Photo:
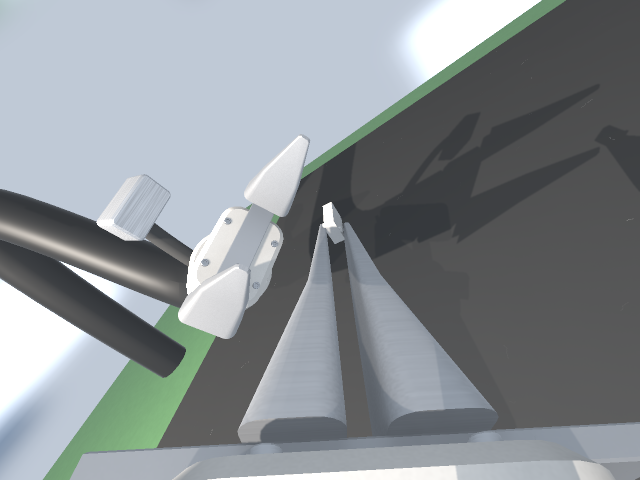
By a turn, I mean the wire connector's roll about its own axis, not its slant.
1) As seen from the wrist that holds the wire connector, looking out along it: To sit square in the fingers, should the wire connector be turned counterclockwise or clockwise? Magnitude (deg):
clockwise, 28°
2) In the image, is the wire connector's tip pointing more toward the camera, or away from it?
away
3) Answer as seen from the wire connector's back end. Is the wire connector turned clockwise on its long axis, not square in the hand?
no
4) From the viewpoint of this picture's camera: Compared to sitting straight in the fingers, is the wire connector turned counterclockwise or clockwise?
counterclockwise
